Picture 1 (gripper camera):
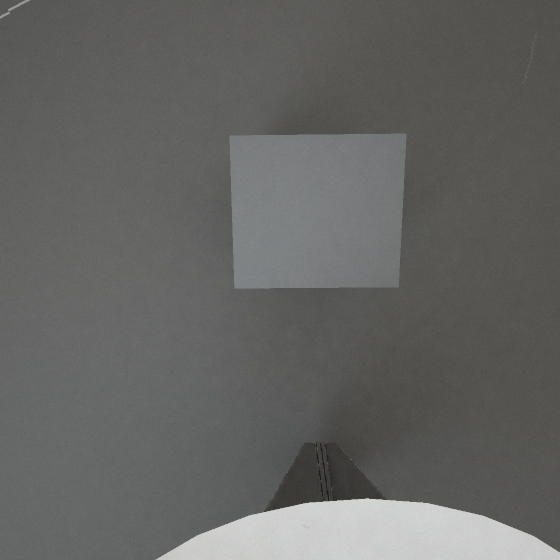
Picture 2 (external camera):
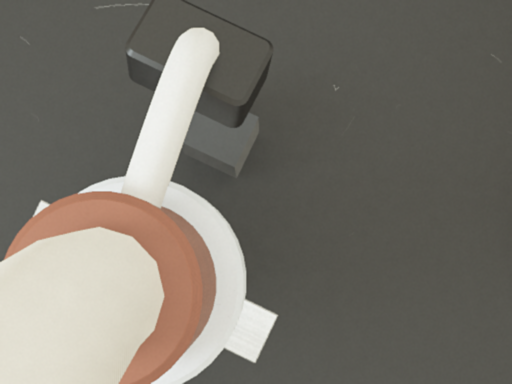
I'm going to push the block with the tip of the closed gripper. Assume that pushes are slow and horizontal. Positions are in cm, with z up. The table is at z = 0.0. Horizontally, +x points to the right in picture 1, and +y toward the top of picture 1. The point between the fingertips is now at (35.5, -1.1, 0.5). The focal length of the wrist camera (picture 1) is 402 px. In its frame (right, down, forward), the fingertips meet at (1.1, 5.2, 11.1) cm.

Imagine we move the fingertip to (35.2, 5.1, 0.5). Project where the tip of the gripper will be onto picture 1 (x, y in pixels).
(308, 244)

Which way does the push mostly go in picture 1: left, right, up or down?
up

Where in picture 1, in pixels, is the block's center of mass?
(310, 210)

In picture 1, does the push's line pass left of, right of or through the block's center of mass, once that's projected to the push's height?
Through it

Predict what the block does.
It slides along with almost no turn.

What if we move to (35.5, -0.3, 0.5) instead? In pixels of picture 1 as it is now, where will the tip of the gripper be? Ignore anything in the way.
(320, 441)

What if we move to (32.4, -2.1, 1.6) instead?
(199, 531)
